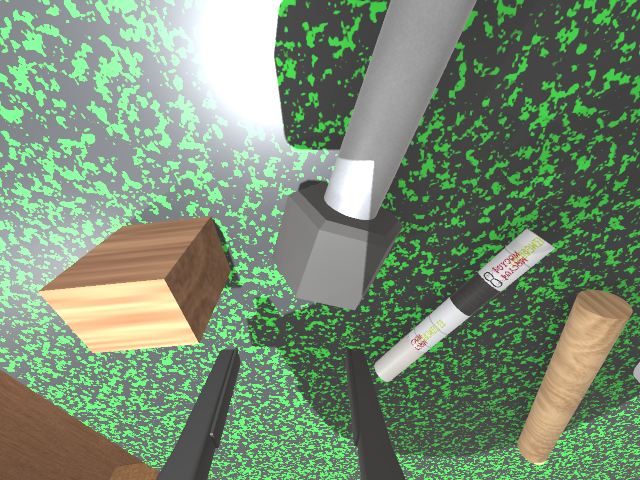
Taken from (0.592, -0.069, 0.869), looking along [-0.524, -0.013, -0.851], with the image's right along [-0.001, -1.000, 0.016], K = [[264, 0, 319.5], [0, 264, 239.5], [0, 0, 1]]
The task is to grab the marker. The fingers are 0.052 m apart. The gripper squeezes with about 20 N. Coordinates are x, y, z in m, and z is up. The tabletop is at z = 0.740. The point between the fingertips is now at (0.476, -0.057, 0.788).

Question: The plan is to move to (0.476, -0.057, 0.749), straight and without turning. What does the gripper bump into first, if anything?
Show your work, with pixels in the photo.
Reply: Path of the gripper's tip: (292, 355) to (297, 298)
Height above the table: 0.048 m to 0.009 m
Nothing is in the way.
Answer: Nothing

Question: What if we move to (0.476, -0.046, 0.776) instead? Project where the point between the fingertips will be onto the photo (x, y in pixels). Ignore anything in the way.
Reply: (274, 334)

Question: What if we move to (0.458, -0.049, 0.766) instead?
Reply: (284, 341)

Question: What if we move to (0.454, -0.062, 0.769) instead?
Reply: (306, 350)

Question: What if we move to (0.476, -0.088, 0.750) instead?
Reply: (347, 298)

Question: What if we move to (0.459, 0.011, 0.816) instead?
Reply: (134, 439)

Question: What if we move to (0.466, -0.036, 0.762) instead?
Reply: (262, 326)

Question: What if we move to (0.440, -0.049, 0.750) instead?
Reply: (288, 338)
